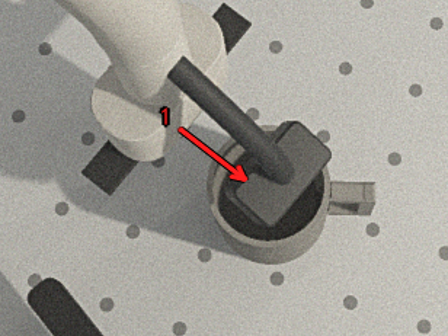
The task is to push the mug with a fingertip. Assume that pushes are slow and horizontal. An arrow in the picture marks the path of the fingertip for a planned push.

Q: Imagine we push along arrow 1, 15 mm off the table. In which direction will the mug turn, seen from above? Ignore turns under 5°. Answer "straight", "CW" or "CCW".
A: straight

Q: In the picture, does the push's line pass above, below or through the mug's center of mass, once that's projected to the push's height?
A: Through it

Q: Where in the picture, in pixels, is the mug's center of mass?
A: [280, 199]

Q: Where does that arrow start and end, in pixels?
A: From [180, 129] to [244, 179]
